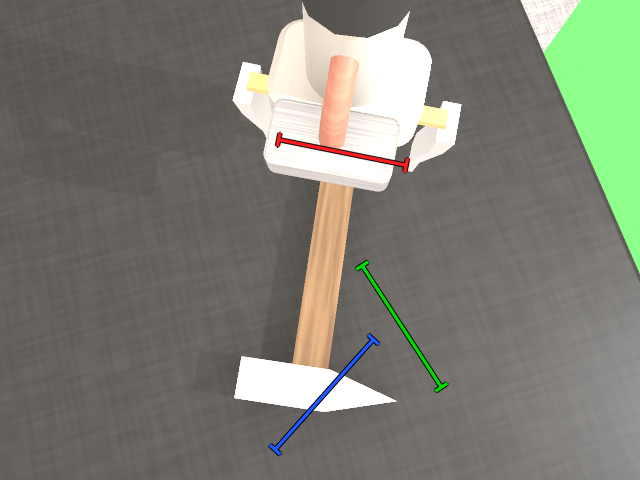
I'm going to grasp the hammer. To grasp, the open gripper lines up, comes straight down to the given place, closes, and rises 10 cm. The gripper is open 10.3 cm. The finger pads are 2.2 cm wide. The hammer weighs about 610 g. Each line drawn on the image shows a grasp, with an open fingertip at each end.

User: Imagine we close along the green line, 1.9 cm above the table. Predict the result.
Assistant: The fingers miss it, and close on air.
